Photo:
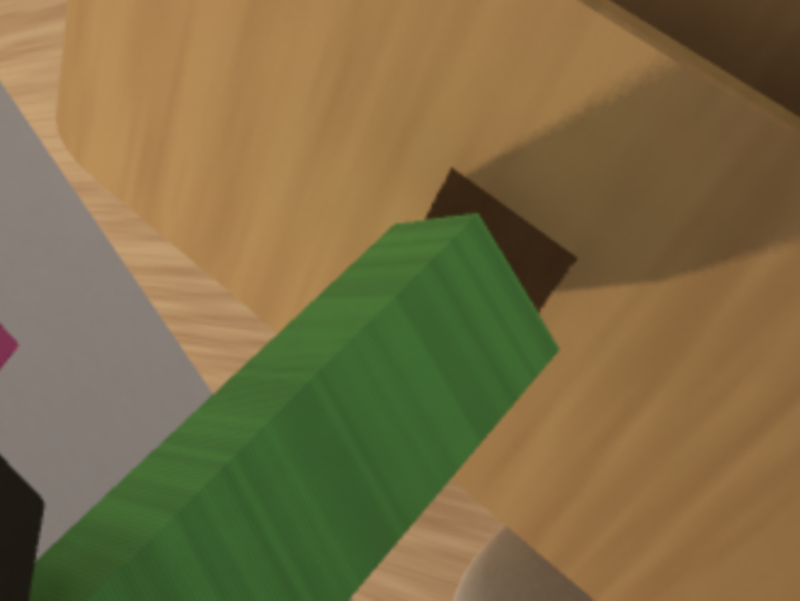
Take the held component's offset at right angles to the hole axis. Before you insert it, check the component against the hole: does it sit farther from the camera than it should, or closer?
Closer
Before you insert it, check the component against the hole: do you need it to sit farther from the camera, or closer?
Farther
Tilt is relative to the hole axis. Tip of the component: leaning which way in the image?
Right
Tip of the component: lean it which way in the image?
Left
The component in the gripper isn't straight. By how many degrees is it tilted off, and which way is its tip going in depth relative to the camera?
1.6°, tip away from the camera
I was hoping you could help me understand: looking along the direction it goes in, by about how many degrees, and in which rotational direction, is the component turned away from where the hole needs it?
28.5° clockwise
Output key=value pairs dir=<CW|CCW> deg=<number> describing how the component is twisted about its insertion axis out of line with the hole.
dir=CW deg=28.5
